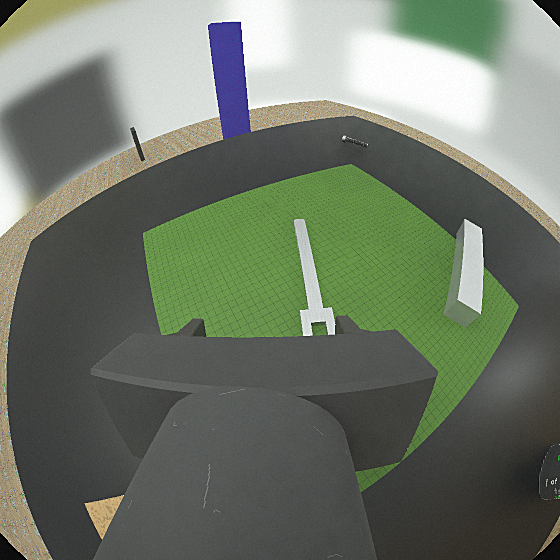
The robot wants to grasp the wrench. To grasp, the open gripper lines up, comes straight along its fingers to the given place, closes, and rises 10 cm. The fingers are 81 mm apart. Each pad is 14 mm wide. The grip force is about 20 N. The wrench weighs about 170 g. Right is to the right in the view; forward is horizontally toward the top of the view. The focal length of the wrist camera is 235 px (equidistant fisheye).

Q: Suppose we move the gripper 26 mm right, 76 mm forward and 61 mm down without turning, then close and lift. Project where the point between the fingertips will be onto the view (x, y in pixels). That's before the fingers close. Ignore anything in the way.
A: (300, 285)

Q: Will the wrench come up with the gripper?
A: Yes
